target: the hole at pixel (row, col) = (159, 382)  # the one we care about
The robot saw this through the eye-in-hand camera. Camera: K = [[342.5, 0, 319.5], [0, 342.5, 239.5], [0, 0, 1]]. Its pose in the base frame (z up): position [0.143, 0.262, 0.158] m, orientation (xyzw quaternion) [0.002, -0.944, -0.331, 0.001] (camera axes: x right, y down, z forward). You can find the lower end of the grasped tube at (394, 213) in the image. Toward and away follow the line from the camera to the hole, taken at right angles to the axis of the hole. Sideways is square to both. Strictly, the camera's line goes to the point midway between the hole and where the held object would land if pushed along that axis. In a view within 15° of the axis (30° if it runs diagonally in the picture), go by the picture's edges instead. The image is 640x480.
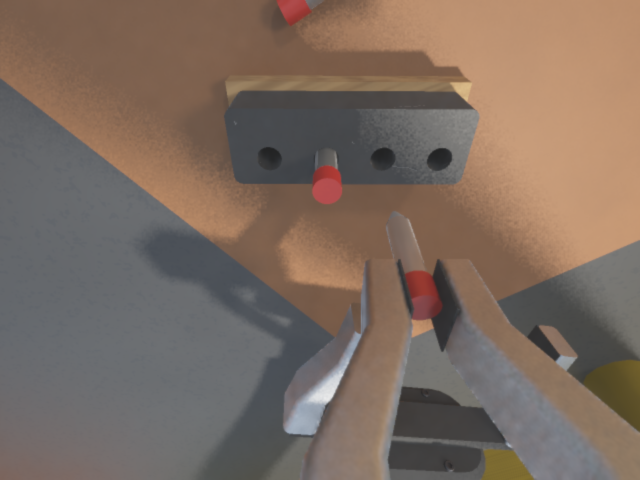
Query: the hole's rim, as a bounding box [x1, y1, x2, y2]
[370, 147, 395, 170]
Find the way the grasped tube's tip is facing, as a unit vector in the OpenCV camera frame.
[0.00, -0.62, 0.78]
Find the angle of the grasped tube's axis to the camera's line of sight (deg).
36
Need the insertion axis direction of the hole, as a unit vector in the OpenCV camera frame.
[0.00, -0.62, 0.78]
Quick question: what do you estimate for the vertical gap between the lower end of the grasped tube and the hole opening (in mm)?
22.2
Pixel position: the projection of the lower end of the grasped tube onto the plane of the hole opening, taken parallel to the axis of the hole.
(385, 183)
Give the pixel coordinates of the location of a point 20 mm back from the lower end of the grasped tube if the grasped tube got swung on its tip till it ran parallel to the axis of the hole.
(404, 249)
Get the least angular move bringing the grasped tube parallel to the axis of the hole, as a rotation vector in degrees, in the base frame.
[0, 0, 0]
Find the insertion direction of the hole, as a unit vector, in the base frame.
[0.00, 0.00, -1.00]
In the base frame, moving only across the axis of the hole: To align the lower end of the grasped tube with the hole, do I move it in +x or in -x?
+x
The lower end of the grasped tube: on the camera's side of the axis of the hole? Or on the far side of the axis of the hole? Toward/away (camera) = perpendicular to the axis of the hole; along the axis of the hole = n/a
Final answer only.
far side
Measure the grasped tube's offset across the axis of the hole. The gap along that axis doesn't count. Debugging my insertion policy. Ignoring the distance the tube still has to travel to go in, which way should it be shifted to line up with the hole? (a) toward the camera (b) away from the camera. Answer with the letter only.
a
